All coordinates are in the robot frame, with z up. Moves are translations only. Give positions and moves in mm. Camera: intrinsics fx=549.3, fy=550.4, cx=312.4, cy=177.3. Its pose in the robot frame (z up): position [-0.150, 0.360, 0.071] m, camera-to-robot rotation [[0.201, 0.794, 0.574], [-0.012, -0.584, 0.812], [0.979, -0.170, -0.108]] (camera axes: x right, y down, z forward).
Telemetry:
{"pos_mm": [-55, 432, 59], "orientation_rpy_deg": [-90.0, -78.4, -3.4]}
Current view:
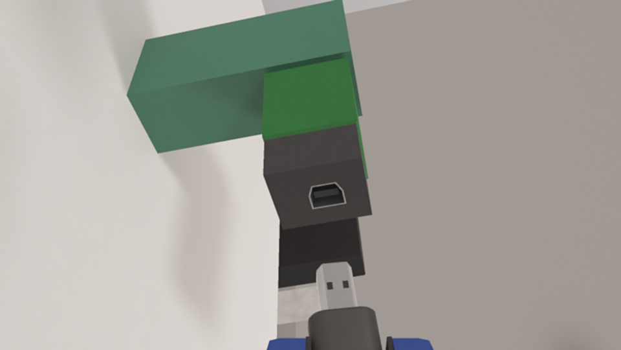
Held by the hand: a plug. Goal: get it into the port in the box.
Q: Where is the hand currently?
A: [-55, 432, 59]
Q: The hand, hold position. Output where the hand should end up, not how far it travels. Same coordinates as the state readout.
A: [-55, 432, 59]
